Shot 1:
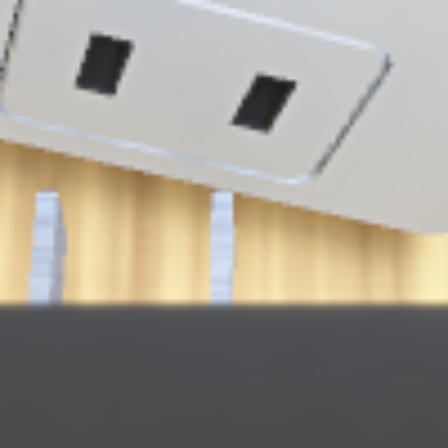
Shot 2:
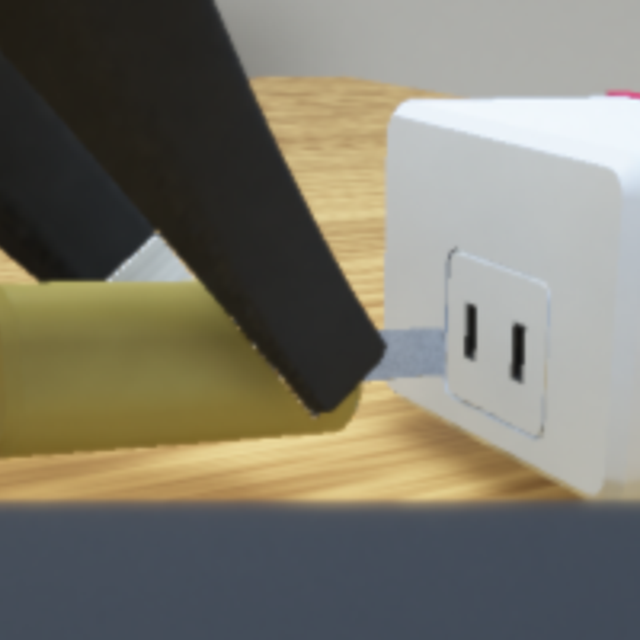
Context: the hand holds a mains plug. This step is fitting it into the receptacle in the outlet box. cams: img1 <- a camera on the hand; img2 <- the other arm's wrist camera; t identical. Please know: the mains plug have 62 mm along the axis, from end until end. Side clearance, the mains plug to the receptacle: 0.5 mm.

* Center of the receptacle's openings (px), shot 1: [184, 85]
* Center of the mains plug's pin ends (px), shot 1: [138, 210]
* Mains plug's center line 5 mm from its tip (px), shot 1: [135, 269]
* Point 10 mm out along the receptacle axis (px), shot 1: [168, 198]
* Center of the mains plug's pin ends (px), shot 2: [417, 354]
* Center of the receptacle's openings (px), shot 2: [493, 342]
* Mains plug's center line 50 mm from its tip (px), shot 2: [64, 370]
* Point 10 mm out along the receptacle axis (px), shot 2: [430, 348]
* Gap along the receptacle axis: 10.9 mm
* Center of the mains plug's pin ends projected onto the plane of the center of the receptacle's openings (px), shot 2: [486, 347]
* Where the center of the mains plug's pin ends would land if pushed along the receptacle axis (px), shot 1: [156, 87]
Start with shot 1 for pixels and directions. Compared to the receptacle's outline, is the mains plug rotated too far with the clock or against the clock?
against
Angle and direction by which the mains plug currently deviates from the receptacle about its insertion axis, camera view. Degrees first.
17° counterclockwise
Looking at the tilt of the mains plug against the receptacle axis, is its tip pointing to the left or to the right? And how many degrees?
Left, 5°
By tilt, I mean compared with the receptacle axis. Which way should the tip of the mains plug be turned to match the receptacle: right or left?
Right
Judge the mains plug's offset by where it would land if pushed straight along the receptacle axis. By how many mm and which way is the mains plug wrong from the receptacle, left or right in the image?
2.1 mm left
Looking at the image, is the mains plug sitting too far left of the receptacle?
Yes
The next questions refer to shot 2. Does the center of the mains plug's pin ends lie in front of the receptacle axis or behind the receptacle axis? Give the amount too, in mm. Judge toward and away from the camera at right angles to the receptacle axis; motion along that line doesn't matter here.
Behind, 2.2 mm
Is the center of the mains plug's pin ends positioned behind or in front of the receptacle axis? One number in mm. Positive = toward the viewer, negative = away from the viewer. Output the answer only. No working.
-2.2
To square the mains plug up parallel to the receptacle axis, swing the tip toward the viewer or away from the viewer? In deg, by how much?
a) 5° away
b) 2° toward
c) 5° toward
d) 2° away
c
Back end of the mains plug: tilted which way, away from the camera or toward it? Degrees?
Toward the camera, 5°
